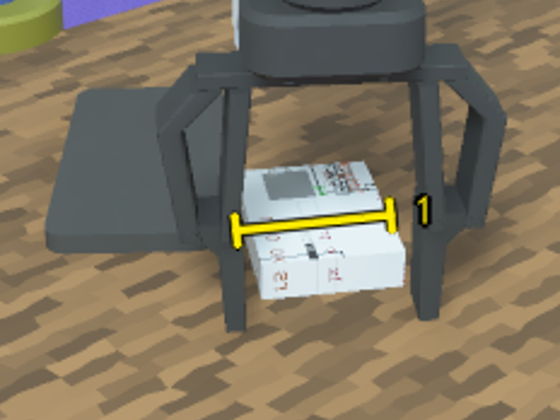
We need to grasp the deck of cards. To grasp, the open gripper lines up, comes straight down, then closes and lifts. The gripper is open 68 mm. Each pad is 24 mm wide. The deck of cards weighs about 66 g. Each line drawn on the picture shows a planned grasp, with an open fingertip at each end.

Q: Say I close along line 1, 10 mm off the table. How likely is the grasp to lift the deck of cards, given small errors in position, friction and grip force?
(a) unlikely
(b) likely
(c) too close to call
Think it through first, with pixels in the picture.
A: Open fingertips: (236, 230) and (390, 215)
Way in: clear.
The fingers overlap it by 7 mm from their tips.
Width at the pads: 59 mm
Once gripped, the pads press on it head-on.
Weight: about 66 g
Center of mass: (315, 226), 1 mm horizontally from the middle of where it's gripped
The pads can hold that.
Answer: b
